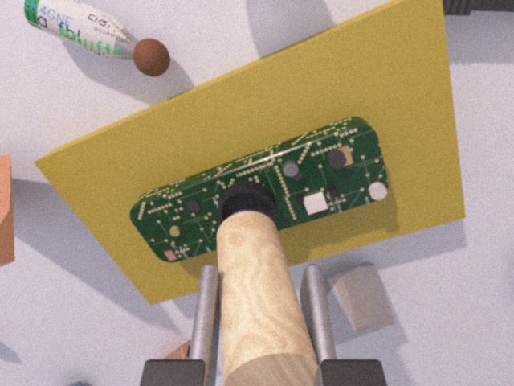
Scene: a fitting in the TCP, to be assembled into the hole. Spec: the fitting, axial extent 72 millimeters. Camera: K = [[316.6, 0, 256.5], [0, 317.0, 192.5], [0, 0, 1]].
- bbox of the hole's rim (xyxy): [221, 192, 271, 234]

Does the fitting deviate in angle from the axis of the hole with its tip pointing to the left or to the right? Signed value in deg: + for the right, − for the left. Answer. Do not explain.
-10

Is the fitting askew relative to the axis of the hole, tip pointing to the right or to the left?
left
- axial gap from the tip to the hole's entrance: 5.2 mm
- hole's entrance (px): (246, 214)
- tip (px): (245, 226)
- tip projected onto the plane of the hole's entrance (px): (246, 220)
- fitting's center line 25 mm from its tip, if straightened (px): (241, 263)
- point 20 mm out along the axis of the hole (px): (243, 240)
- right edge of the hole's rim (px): (271, 217)
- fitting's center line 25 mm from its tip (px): (252, 264)

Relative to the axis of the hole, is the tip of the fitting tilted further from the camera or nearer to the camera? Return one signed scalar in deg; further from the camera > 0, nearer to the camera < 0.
-1

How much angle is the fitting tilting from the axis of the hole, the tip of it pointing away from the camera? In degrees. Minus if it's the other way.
-1
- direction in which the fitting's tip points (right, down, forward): [-0.14, -0.52, 0.84]

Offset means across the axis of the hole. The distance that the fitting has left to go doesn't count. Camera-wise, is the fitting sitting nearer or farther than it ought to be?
farther

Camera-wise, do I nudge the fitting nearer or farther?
nearer
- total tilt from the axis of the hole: 10 degrees
